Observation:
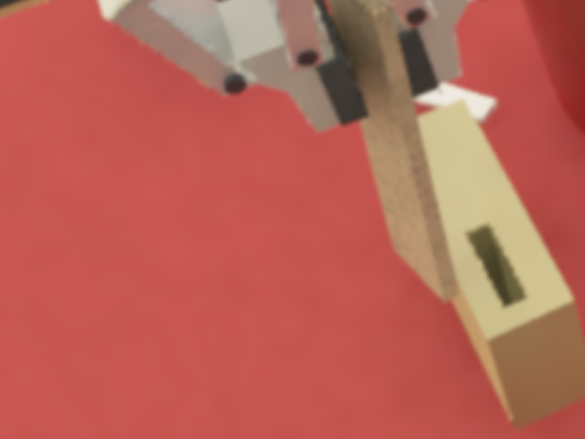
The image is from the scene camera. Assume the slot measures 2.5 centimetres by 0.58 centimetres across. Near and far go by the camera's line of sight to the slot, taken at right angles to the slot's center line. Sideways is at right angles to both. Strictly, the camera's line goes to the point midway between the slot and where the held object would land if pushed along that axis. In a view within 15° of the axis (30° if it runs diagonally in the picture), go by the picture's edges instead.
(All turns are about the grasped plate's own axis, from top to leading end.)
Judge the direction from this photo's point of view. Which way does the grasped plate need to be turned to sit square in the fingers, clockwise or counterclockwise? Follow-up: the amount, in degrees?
clockwise, 17 deg
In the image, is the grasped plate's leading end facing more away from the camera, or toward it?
away
